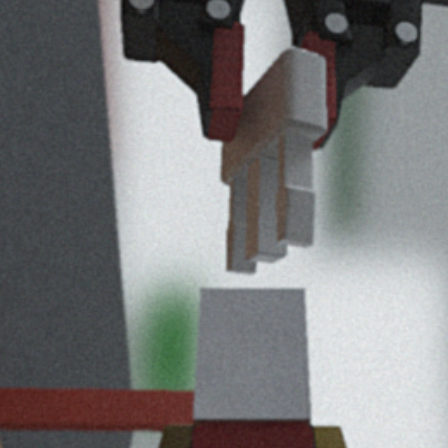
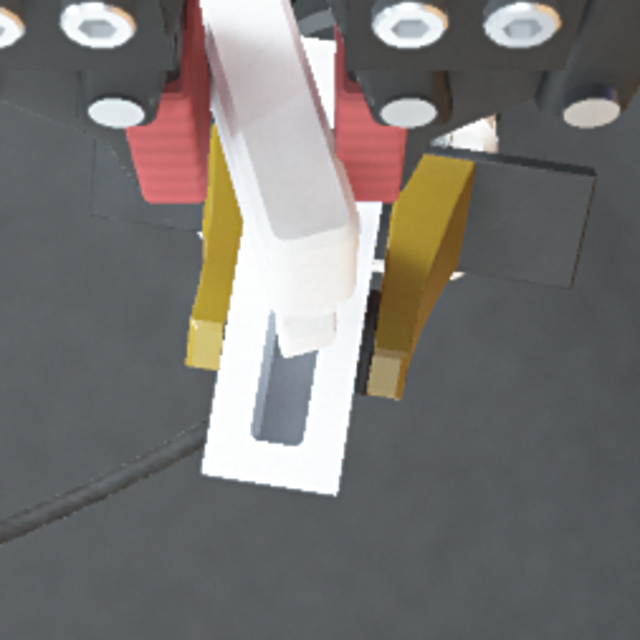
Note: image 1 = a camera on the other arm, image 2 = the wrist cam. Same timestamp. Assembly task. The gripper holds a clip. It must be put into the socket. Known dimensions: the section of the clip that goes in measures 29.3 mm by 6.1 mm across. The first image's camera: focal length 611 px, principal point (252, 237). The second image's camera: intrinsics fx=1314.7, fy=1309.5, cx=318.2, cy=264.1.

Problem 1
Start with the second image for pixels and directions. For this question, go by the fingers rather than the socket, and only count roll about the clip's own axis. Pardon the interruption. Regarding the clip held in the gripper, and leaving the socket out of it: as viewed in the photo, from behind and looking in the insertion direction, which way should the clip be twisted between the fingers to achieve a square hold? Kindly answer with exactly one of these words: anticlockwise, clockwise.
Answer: clockwise

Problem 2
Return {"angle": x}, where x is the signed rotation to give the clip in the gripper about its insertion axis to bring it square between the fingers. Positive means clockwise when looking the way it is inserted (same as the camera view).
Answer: {"angle": 16}

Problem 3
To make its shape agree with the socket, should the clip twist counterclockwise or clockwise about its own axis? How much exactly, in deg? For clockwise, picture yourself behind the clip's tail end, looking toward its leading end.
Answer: Clockwise, 25 degrees

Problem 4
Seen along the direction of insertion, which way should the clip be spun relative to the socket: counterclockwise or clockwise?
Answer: It should be spun clockwise.

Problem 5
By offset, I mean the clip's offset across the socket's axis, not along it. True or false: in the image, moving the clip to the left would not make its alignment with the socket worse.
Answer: False

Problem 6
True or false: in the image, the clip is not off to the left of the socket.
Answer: False

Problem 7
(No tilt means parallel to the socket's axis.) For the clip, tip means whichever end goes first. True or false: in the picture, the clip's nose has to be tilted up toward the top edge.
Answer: True

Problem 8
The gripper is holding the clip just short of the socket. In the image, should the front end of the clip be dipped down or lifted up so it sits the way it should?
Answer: up

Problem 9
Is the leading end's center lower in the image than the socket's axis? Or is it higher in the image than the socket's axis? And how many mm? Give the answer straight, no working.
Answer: Higher, 8 mm

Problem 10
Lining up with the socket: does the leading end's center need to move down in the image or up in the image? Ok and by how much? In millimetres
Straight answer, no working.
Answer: Down, 8 mm
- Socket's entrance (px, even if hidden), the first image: (252, 337)
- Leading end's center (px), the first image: (266, 259)
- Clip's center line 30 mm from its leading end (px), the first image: (268, 118)
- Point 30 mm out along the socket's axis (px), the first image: (252, 208)
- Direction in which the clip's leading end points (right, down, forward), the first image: [-0.02, 0.95, -0.30]
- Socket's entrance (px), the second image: (294, 326)
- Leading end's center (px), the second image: (279, 251)
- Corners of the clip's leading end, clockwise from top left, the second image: (227, 163), (275, 151), (335, 344), (283, 358)
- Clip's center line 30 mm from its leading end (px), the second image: (271, 124)
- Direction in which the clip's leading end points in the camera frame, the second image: [0.00, 0.40, 0.91]
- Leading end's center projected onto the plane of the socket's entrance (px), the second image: (284, 267)
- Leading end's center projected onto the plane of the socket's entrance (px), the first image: (266, 321)
